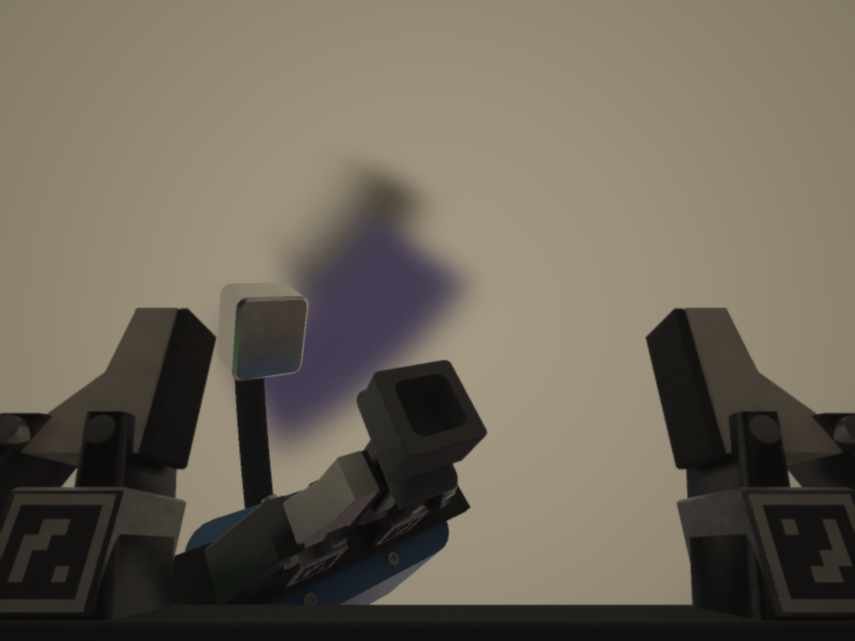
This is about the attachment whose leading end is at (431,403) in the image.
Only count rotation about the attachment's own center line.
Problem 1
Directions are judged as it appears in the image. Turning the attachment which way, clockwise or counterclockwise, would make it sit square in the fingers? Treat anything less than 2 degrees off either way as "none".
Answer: counterclockwise

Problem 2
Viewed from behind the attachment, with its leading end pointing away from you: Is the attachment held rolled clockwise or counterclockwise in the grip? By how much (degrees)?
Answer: counterclockwise, 4.1 degrees

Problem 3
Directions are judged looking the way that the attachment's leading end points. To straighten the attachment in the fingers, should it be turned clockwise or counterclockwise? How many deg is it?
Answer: clockwise, 4.1 degrees

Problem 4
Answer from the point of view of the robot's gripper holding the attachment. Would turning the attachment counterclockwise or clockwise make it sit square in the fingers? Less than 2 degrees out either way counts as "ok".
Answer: clockwise
